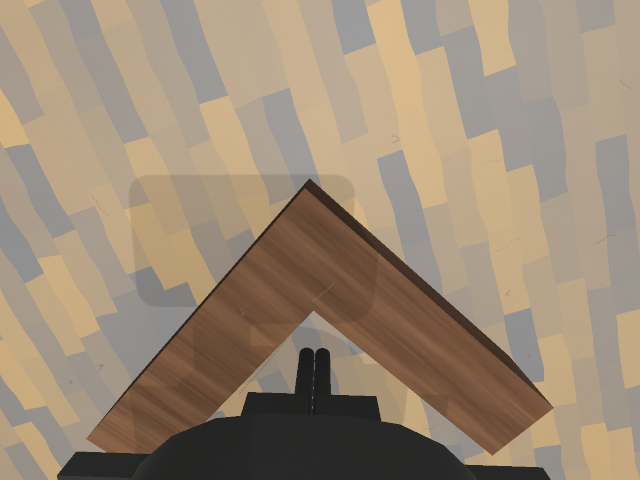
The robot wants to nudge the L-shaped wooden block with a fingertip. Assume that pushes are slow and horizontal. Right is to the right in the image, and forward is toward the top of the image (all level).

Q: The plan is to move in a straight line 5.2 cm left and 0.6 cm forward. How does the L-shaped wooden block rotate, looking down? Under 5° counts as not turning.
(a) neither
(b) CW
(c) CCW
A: b

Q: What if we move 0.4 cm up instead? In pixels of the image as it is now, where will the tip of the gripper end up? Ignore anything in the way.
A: (314, 368)

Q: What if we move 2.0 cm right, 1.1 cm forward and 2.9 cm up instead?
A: (393, 392)
